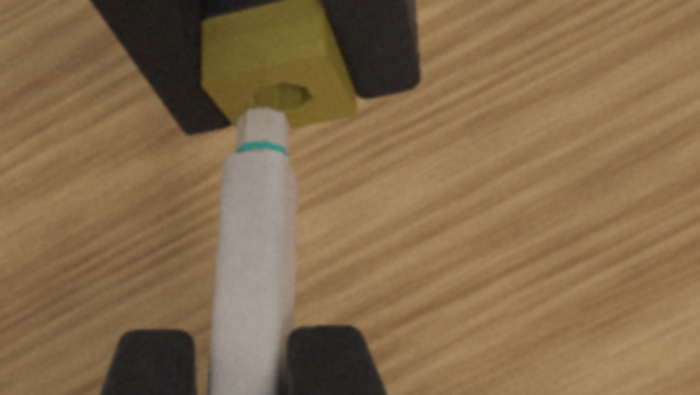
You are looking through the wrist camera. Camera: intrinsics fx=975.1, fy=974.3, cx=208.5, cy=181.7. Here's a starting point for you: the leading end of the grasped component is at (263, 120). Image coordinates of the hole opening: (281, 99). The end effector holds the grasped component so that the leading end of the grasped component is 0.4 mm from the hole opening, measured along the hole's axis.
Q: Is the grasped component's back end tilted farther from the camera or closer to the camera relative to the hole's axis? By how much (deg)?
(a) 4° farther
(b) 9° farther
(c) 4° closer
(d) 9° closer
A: c
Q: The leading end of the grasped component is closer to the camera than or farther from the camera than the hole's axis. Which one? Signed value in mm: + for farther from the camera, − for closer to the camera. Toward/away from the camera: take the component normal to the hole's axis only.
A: +4
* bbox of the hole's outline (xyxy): [252, 84, 310, 113]
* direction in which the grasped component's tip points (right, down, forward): [0.07, -0.88, 0.48]
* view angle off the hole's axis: 60°
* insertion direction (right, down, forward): [-0.01, -0.90, 0.43]
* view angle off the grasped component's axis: 58°
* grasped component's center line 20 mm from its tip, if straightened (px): (269, 282)
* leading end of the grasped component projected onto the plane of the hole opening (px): (263, 117)
